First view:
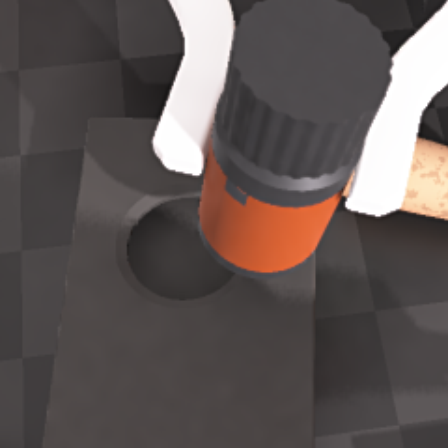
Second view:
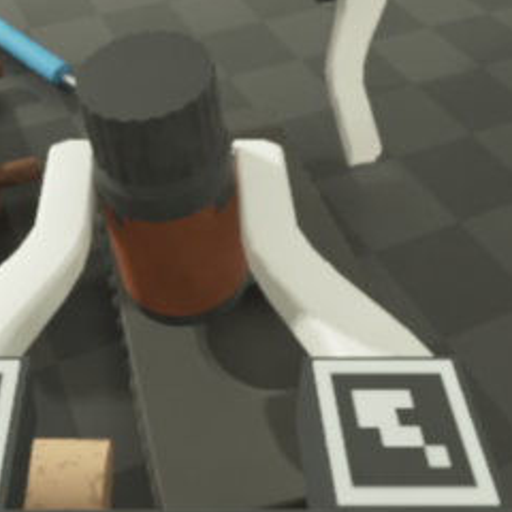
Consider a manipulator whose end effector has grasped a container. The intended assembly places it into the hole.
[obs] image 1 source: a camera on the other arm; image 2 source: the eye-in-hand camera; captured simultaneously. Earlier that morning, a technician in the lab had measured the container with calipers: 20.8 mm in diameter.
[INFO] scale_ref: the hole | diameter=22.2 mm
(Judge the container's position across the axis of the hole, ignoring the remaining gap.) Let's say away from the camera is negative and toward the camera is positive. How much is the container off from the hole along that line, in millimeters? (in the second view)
+1.8 mm

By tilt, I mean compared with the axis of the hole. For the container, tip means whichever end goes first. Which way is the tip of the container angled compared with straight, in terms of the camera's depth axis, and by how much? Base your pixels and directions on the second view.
Away from the camera, 4°

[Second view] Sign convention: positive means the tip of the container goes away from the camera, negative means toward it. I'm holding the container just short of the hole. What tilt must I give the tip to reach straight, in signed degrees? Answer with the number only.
-4

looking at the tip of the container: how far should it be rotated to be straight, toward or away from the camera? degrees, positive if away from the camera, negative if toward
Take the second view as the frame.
-4°

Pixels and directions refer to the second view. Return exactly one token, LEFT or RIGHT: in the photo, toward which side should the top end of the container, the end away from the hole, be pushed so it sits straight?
RIGHT

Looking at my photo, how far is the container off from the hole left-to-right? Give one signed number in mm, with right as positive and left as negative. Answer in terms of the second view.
-14.1 mm
